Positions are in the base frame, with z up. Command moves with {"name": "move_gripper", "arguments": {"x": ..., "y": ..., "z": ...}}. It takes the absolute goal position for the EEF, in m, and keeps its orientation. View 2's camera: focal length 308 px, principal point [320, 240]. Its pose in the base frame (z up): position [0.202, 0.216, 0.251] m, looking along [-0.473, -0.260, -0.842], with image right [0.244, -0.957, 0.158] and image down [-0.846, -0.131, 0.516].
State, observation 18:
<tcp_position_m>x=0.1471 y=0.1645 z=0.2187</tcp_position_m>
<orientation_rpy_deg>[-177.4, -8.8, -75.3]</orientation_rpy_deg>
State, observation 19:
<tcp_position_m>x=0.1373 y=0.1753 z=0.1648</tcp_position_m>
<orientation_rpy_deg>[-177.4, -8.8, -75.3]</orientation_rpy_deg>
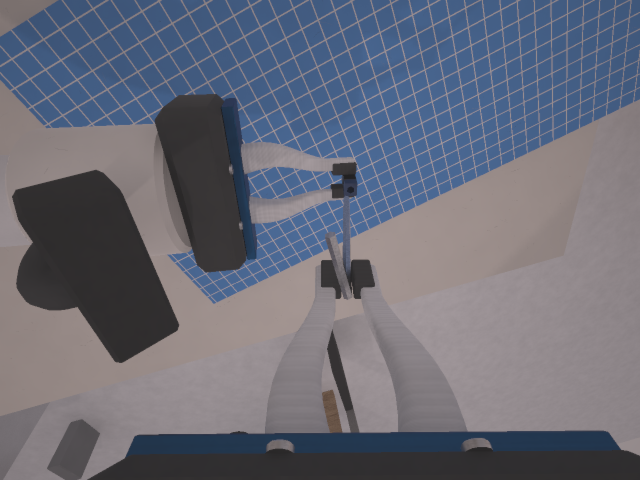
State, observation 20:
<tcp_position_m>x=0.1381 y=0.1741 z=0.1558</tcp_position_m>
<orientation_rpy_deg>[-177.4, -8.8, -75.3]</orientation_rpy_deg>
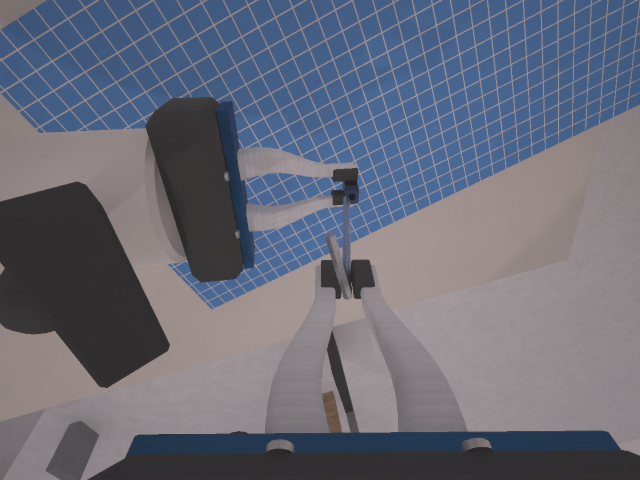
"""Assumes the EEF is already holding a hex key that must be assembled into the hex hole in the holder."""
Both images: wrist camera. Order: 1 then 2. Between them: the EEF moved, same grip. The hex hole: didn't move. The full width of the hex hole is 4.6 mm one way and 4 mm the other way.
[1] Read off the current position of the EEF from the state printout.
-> x=0.1381 y=0.1741 z=0.1558

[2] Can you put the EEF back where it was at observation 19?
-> {"name": "move_gripper", "arguments": {"x": 0.1373, "y": 0.1753, "z": 0.1648}}

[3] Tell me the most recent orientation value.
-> [-177.4, -8.8, -75.3]

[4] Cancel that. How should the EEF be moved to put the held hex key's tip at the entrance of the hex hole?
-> {"name": "move_gripper", "arguments": {"x": 0.1396, "y": 0.1713, "z": 0.1561}}
